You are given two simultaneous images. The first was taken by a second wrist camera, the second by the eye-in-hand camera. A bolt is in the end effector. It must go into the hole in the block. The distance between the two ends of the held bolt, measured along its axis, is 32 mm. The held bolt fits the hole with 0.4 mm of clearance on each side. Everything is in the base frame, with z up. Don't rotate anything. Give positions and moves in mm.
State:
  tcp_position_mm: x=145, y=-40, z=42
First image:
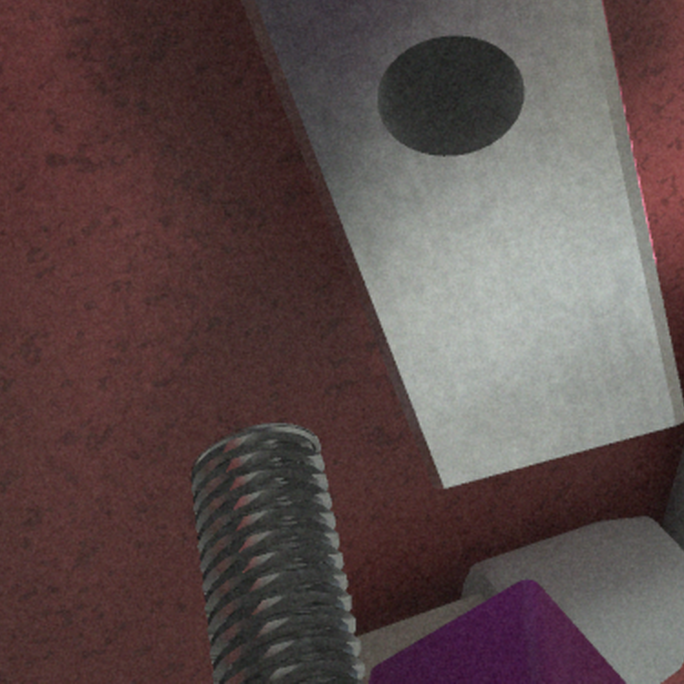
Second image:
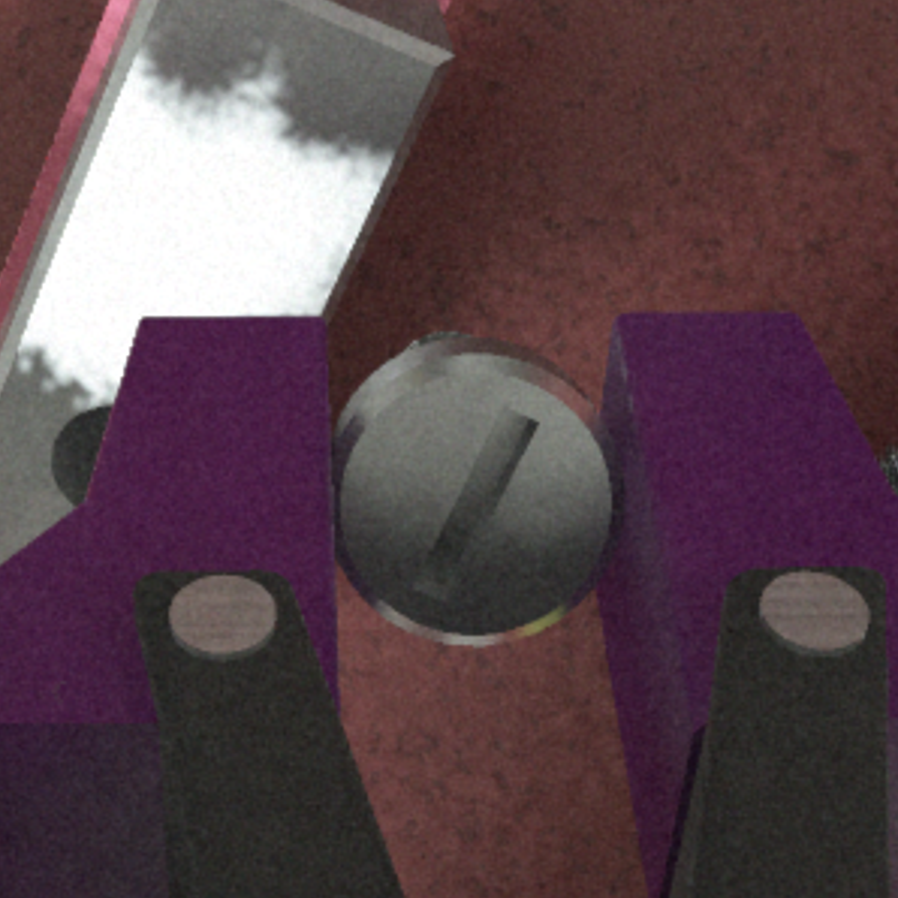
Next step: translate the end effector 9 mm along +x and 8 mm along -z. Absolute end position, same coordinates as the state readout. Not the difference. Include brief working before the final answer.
Now at x=145, y=-40, z=42
Move by x=9, y=0, z=-8
x: 145 + 9 = 154
y: -40 + 0 = -40
z: 42 - 8 = 34
=> x=154, y=-40, z=34
